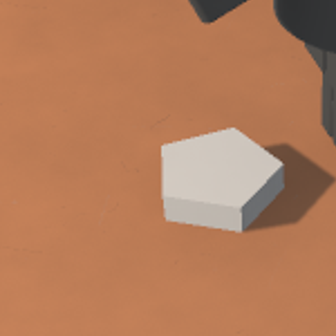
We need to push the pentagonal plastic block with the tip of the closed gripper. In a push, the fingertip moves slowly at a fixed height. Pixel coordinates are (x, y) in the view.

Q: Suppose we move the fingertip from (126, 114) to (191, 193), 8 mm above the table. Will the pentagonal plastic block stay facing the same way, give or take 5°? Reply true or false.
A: false
